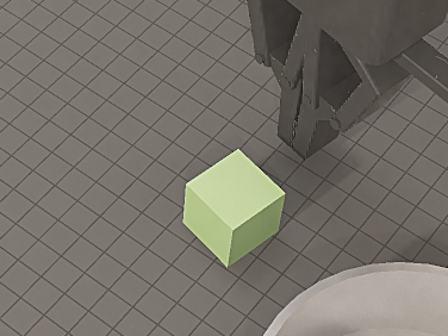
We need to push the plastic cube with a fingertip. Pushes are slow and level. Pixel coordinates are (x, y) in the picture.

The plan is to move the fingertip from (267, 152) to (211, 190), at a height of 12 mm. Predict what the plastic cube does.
It slides, and turns counterclockwise by about 35° (seen from above).
